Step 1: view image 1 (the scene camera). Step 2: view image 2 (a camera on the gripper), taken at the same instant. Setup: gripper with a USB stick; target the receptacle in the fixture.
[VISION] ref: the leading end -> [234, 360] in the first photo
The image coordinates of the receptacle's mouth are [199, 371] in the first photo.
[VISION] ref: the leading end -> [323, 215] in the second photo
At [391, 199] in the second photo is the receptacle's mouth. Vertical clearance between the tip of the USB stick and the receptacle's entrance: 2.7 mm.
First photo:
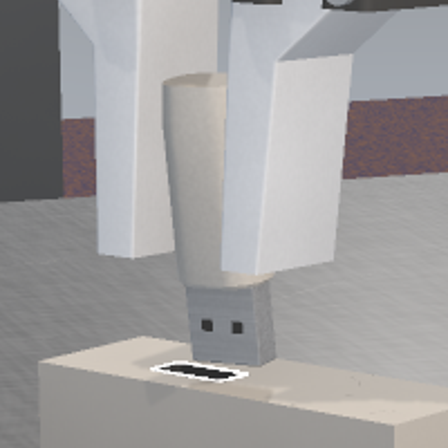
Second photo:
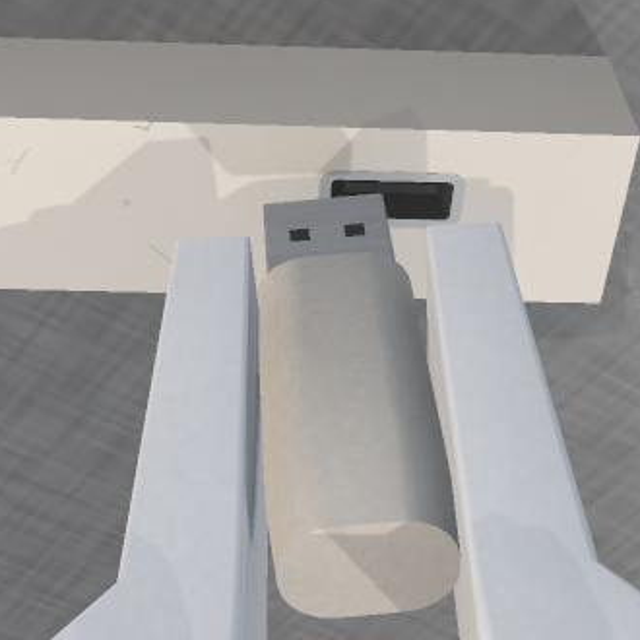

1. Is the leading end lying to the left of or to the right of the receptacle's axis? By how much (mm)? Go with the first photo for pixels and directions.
right, 5.2 mm
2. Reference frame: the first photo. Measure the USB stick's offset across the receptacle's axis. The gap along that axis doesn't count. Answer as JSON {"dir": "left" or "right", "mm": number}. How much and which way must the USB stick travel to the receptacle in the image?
{"dir": "left", "mm": 5.2}
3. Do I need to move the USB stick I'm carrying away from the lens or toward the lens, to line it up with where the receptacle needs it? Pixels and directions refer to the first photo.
I need to move it away from the lens.
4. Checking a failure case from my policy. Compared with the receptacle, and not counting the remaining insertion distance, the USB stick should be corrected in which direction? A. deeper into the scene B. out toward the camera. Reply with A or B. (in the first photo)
A
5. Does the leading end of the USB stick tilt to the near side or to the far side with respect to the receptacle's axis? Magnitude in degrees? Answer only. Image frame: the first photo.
far side, 3 degrees
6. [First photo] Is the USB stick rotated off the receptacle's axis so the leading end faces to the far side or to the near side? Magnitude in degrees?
far side, 3 degrees
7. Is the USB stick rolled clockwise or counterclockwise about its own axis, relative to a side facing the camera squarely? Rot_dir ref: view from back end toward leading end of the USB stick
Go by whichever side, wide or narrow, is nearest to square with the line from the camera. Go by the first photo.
clockwise
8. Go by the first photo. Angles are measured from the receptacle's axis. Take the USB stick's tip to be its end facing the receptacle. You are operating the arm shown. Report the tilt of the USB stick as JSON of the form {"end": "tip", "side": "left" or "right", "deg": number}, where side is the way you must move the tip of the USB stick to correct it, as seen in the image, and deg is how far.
{"end": "tip", "side": "left", "deg": 4}
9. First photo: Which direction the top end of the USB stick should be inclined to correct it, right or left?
It should be inclined to the right.
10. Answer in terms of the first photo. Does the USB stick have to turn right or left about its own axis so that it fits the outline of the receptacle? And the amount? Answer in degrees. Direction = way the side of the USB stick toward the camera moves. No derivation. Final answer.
left, 7 degrees
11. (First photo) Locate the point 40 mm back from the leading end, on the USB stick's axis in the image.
[208, 90]
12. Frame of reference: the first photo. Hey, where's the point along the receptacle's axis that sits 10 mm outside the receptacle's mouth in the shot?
[198, 305]
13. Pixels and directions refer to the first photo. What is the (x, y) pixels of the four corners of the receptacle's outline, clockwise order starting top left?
[156, 369], [179, 363], [242, 374], [219, 380]
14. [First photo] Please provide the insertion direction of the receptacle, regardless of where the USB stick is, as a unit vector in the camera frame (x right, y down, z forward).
[0.03, 0.98, 0.20]
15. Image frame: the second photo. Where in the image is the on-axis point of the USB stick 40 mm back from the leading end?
[366, 552]
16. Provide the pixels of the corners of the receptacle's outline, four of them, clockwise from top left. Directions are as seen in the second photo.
[331, 179], [454, 182], [448, 220], [328, 216]
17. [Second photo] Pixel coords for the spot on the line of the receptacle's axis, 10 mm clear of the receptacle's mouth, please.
[400, 270]
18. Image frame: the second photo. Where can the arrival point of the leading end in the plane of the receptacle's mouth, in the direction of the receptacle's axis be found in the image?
[322, 197]
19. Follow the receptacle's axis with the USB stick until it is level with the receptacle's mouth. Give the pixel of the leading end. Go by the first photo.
[234, 378]
